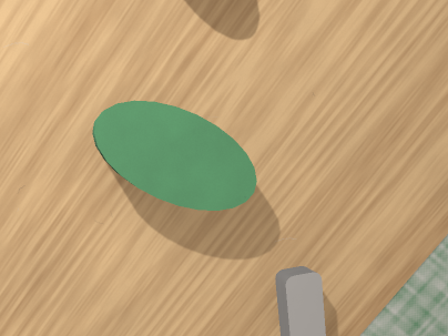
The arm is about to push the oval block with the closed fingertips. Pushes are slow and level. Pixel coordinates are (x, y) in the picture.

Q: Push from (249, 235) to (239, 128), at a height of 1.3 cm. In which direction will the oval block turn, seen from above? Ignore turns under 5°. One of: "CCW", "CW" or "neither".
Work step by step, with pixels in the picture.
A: In the picture, it goes mostly up.
The center of mass is at (173, 156).
The push's line passes right of the center of mass.
Pushing up, right of the center of mass, turns it counterclockwise.
Answer: CCW
